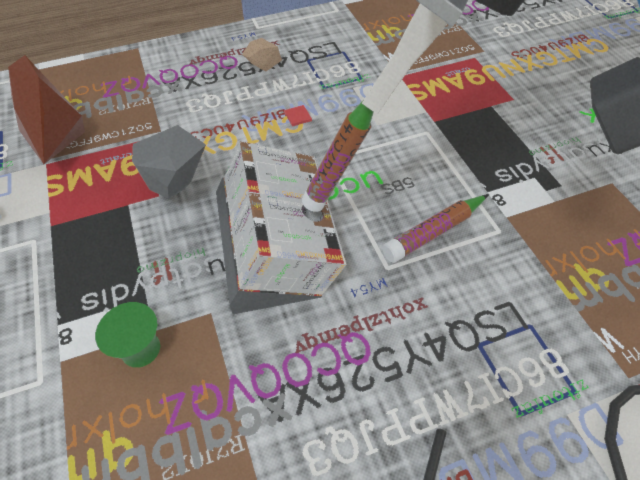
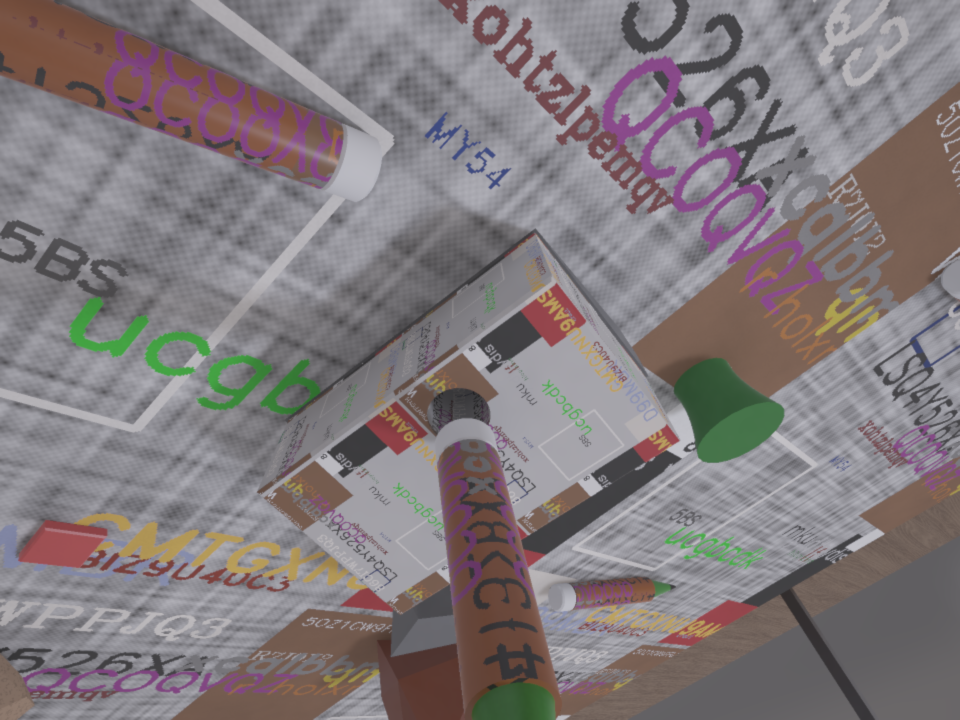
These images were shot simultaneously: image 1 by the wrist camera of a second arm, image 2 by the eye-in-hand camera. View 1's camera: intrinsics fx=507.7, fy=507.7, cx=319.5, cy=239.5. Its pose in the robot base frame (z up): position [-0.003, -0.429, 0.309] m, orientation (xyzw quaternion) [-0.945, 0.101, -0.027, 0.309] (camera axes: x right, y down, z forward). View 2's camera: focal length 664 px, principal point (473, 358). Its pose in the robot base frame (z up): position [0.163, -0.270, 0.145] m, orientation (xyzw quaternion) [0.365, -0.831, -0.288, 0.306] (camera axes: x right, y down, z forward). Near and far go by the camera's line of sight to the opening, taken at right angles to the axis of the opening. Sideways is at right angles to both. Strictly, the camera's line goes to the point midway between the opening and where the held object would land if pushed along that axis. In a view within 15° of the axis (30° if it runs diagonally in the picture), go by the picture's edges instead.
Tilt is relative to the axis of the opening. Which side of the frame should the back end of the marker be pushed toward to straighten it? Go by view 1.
Right
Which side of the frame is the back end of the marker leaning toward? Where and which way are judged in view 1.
Left
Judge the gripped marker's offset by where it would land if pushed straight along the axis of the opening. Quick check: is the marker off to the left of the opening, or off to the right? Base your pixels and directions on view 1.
It's off to the left.
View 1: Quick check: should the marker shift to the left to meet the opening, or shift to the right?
It should shift to the right.
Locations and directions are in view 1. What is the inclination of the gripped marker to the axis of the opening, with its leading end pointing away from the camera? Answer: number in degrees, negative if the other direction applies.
5
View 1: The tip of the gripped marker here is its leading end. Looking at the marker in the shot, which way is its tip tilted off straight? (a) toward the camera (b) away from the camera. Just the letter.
b
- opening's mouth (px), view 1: (312, 212)
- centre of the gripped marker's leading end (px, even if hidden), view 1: (312, 203)
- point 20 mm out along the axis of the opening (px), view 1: (325, 192)
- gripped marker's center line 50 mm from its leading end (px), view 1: (342, 150)
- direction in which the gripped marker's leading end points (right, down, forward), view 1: [-0.37, 0.57, 0.74]
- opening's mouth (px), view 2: (458, 415)
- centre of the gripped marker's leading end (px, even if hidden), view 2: (464, 441)
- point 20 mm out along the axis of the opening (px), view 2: (459, 459)
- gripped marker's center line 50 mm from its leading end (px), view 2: (492, 593)
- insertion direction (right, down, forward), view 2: [-0.02, -0.43, 0.90]
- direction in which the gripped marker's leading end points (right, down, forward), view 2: [-0.11, -0.46, 0.88]
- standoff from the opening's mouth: 7.1 mm
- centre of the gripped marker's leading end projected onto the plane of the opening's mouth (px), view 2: (464, 427)
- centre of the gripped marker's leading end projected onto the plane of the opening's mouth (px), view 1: (307, 210)
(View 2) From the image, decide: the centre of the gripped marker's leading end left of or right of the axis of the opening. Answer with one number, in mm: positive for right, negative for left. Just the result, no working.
1.4
